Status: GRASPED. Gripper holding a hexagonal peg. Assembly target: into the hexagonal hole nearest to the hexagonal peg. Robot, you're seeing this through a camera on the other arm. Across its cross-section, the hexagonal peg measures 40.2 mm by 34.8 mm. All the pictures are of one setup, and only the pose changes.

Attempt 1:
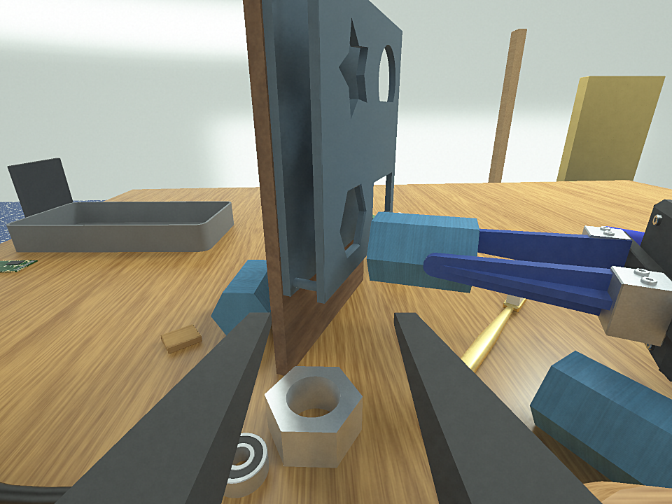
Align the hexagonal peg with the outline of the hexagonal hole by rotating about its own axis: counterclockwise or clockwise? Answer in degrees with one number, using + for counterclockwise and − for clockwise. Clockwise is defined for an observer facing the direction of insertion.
0

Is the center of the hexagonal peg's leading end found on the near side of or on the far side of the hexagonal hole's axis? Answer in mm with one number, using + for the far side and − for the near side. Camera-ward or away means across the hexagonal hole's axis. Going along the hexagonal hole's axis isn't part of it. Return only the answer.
+9.0

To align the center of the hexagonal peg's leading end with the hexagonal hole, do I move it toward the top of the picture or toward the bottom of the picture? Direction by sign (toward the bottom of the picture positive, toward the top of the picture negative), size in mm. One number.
-12.6

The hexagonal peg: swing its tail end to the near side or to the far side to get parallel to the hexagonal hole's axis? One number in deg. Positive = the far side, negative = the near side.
-5

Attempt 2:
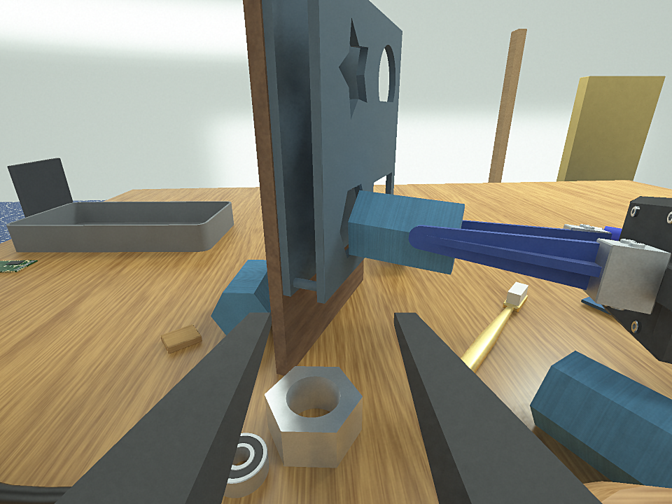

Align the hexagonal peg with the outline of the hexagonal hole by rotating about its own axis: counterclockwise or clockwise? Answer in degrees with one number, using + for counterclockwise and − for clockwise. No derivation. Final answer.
+18

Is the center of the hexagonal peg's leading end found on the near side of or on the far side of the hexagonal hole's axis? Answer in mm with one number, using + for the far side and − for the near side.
+3.6

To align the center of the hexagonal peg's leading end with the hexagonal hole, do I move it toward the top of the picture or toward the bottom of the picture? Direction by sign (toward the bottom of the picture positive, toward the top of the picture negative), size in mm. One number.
-1.1

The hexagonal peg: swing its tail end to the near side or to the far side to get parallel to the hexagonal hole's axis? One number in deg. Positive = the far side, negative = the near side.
-1

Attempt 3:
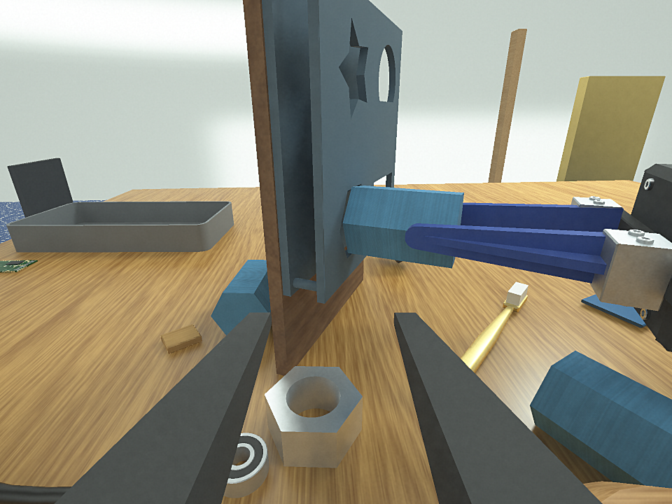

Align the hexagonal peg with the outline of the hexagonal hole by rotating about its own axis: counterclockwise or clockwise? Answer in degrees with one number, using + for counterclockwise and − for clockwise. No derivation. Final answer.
+8

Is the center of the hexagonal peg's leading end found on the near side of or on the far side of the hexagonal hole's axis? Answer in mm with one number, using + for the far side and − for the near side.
-2.3

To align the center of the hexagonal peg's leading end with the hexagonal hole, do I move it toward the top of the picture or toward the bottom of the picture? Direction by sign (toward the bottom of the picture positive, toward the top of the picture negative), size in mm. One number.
+1.3

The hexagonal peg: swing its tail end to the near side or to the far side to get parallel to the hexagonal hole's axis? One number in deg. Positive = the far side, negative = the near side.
0

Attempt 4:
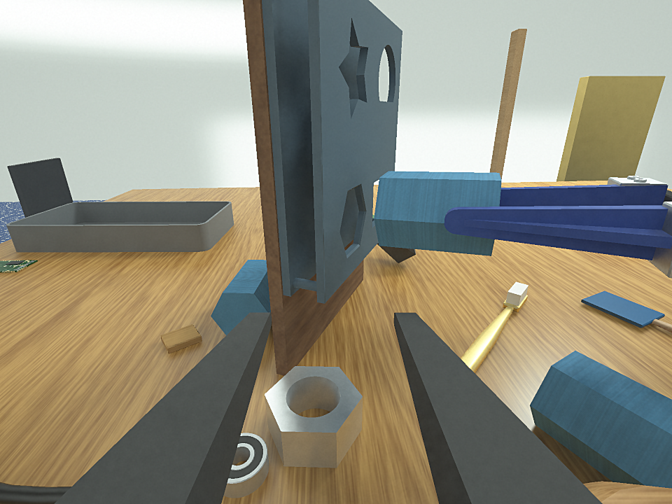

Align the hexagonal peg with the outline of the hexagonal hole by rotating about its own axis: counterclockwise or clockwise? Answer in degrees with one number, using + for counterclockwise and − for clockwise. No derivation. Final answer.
-1

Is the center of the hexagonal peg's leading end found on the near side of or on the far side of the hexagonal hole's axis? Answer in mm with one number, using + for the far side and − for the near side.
-4.8

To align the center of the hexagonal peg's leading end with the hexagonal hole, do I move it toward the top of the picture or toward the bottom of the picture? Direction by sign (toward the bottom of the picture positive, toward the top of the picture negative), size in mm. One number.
+8.3

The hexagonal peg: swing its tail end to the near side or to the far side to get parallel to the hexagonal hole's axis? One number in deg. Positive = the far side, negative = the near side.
-1
